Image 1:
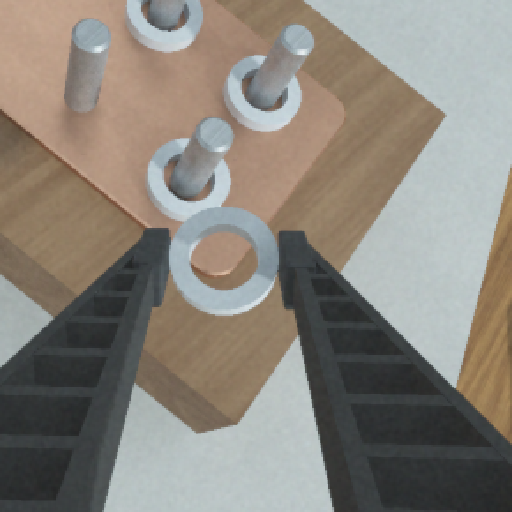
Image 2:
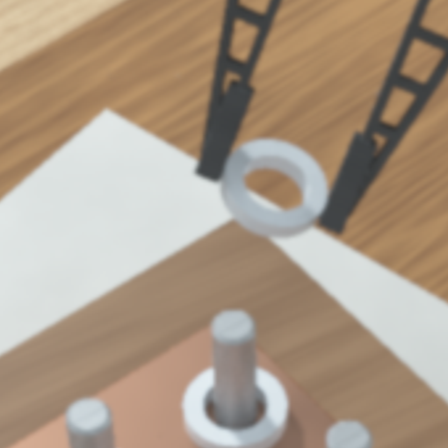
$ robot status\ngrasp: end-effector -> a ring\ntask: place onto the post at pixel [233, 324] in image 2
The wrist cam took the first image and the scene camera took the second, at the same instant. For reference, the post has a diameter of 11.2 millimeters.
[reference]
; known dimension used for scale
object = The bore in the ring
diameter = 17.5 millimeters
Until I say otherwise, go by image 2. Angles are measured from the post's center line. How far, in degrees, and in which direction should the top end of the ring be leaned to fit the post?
14° to the left

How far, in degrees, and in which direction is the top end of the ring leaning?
14° to the right

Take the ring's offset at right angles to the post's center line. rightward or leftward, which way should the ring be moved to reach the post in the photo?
leftward

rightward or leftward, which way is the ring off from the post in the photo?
rightward

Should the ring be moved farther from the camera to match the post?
No

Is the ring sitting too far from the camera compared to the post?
Yes

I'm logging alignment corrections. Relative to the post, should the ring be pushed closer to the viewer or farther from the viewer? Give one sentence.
It should be pushed closer to the viewer.

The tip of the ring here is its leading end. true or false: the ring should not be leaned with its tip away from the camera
true

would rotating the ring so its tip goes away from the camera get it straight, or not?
no

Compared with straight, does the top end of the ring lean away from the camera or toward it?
toward
